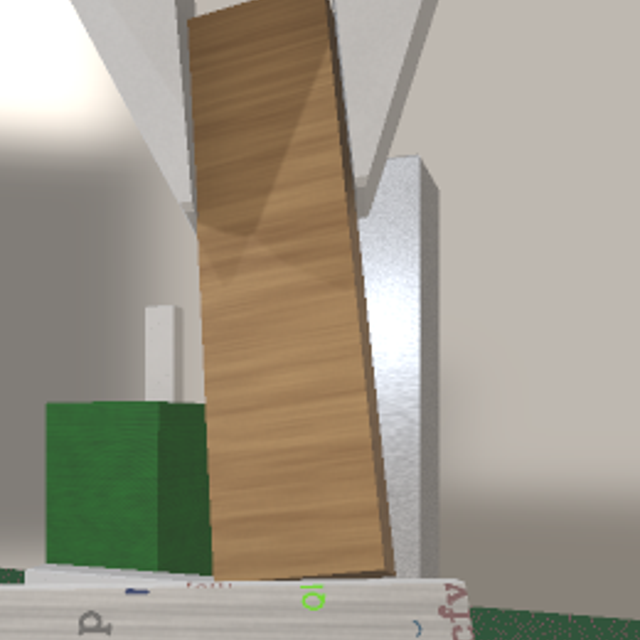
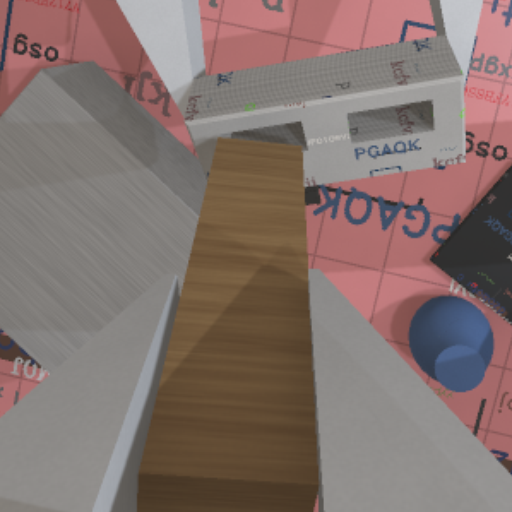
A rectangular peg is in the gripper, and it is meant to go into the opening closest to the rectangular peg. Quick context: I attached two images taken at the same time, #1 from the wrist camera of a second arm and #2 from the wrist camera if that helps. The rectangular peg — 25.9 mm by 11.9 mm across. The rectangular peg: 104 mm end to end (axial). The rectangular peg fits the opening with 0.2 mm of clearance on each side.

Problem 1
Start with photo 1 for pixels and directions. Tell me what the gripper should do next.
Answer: Tilt the rectangular peg's back end 13.5° away from the camera, pivoting on its tip. Roll it 18.5° counterclockwise, as seen from its back end. Shift the rectangular peg 2 mm left and 2 mm towards the camera. Then guide it straight in.

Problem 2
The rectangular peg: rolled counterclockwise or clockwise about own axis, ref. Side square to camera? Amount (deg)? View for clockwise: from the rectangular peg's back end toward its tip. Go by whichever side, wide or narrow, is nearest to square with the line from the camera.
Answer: clockwise, 13.1°

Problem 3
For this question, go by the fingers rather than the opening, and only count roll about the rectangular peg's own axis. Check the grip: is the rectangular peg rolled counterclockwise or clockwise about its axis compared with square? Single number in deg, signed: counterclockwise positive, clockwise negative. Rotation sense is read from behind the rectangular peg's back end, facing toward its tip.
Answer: -8.7
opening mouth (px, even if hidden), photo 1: (295, 605)
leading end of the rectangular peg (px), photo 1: (306, 580)
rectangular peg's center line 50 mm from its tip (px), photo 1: (282, 283)
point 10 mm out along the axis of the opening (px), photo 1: (291, 542)
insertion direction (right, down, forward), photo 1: [0.01, 0.87, -0.50]
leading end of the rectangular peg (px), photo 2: (258, 158)
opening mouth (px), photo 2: (263, 142)
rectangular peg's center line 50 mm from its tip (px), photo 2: (248, 264)
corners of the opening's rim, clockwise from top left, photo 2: (217, 134), (301, 121), (308, 150), (228, 163)
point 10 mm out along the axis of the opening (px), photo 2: (263, 164)
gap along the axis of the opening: 5 mm
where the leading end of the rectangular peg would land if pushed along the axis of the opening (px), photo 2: (258, 148)
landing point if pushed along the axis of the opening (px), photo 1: (308, 609)

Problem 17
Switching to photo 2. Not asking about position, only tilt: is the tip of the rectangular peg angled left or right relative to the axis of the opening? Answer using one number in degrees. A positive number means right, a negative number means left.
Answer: +1.3

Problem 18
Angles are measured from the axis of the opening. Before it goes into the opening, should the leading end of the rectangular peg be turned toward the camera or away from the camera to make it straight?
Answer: toward

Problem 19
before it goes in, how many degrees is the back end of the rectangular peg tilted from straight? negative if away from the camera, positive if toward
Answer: +13.4°
